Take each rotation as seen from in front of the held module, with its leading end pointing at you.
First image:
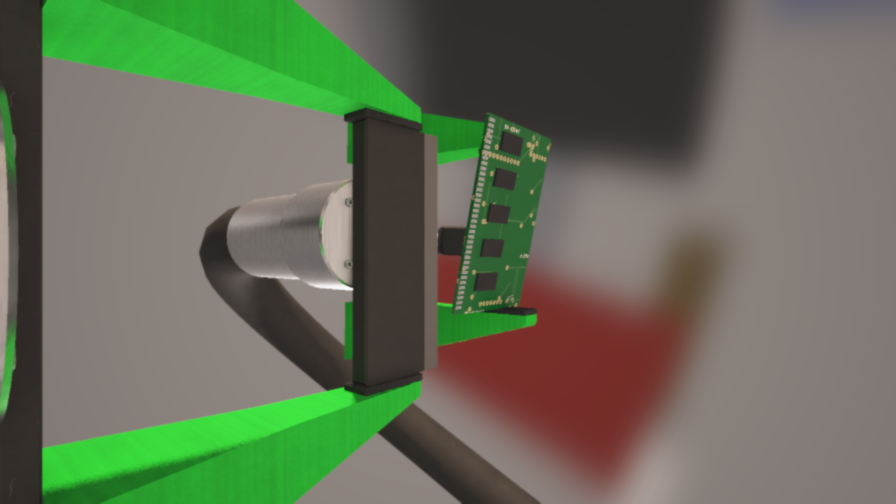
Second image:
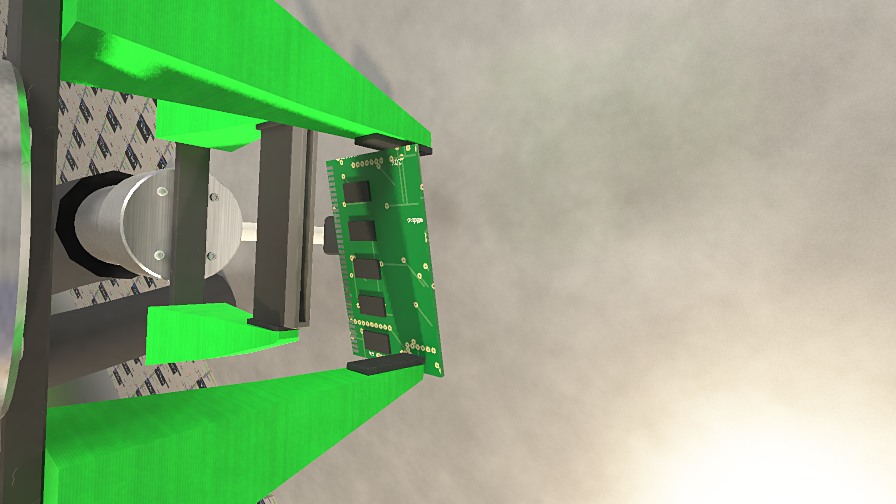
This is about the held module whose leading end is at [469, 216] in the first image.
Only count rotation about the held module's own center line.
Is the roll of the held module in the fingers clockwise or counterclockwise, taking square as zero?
clockwise
